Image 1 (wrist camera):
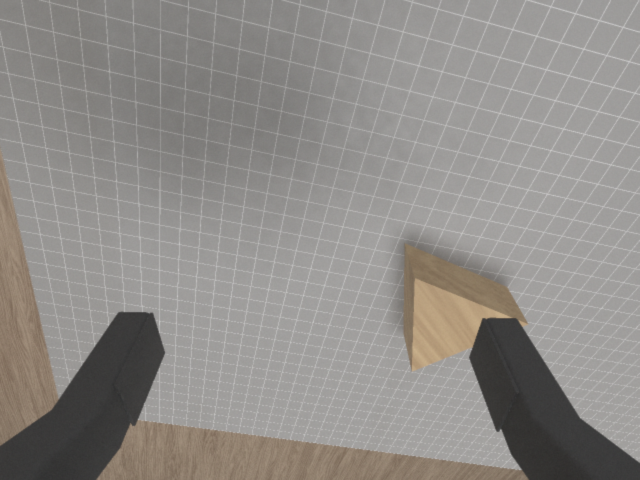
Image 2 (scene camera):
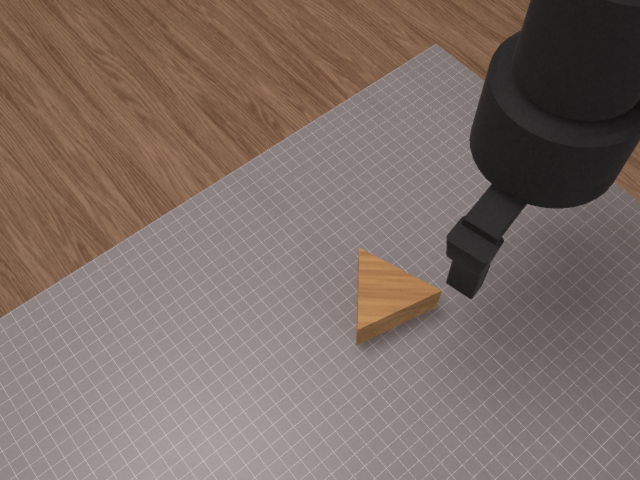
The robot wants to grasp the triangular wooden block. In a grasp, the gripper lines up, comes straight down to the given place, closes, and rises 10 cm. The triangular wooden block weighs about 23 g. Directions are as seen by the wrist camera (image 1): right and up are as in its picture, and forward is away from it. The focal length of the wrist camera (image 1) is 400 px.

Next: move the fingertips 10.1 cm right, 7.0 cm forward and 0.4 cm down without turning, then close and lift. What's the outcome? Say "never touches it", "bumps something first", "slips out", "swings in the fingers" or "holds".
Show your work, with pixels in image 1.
Open fingertips: [434, 306] and [631, 309]
Their height above the table: 1.3 cm
Way in: a finger hits the triangular wooden block at [435, 337].
Answer: bumps something first

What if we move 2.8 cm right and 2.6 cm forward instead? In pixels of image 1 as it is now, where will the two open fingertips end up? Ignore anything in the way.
[265, 316] and [524, 320]

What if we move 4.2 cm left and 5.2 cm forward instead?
[110, 304] and [329, 308]

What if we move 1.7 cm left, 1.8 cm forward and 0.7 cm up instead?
[131, 299] and [404, 304]

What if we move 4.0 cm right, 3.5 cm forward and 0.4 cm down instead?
[300, 323] and [543, 327]
